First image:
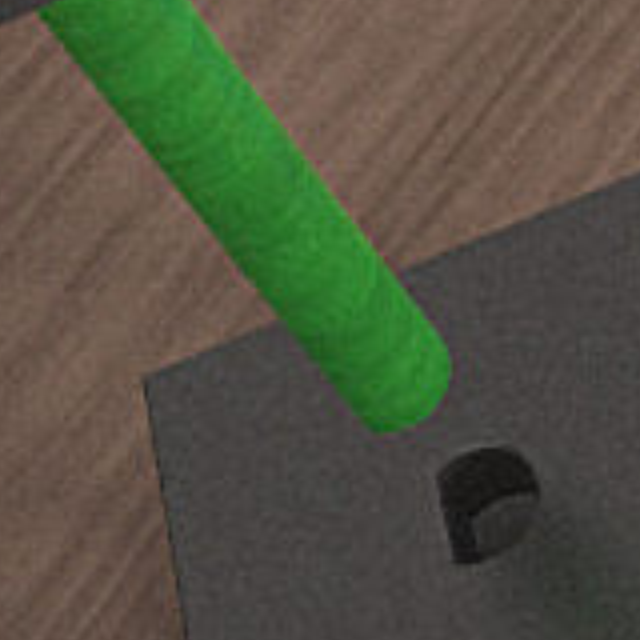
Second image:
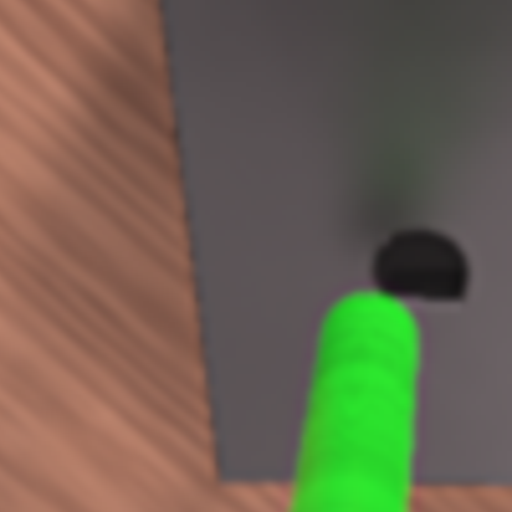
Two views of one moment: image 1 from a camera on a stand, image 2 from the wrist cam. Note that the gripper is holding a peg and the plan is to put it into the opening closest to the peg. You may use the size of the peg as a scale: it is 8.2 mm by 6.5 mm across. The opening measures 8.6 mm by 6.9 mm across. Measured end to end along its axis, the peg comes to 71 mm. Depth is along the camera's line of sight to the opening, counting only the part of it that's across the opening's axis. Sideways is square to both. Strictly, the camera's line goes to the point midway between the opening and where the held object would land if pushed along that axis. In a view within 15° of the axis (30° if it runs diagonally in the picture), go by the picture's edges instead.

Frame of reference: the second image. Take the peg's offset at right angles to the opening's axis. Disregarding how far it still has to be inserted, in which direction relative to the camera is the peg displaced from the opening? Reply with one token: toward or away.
away
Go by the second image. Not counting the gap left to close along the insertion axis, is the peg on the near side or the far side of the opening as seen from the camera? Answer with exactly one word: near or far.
far
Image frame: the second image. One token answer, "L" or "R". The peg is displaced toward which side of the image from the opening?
L
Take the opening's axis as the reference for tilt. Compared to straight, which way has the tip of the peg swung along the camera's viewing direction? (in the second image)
Away from the camera
